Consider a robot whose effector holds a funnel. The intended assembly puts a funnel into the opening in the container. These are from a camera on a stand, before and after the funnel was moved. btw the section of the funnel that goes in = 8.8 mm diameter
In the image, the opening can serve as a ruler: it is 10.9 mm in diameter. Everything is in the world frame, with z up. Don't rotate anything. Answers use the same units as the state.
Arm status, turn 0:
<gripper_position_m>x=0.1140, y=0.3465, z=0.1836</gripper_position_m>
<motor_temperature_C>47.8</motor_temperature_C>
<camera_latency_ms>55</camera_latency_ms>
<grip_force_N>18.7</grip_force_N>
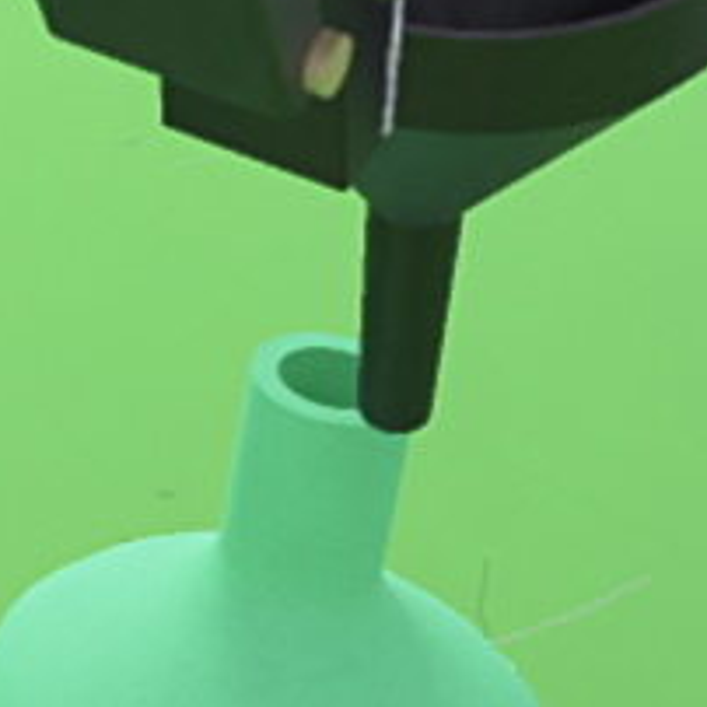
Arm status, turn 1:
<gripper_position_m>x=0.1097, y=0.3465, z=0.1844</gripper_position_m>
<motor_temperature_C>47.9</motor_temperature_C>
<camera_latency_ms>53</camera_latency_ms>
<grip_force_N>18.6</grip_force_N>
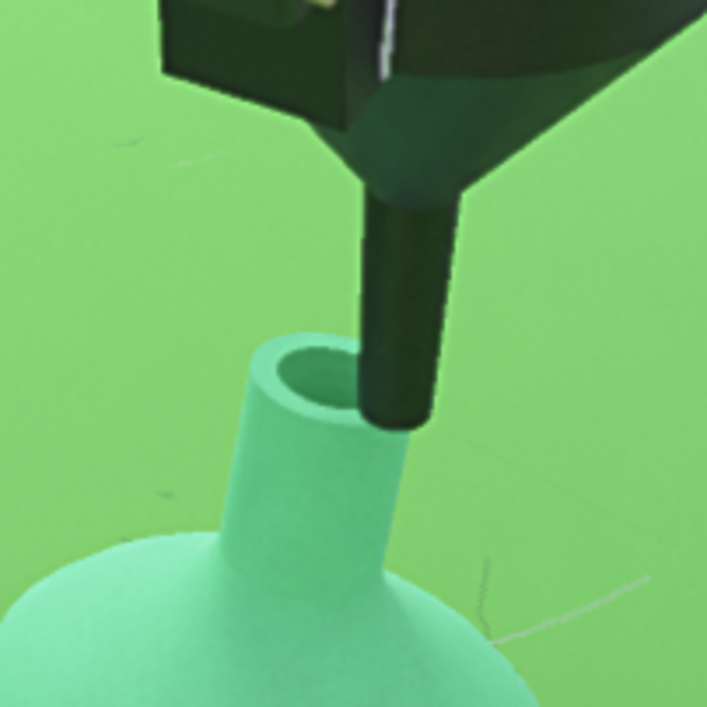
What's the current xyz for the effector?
x=0.1097, y=0.3465, z=0.1844
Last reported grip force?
18.6 N
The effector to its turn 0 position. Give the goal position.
x=0.1140, y=0.3465, z=0.1836
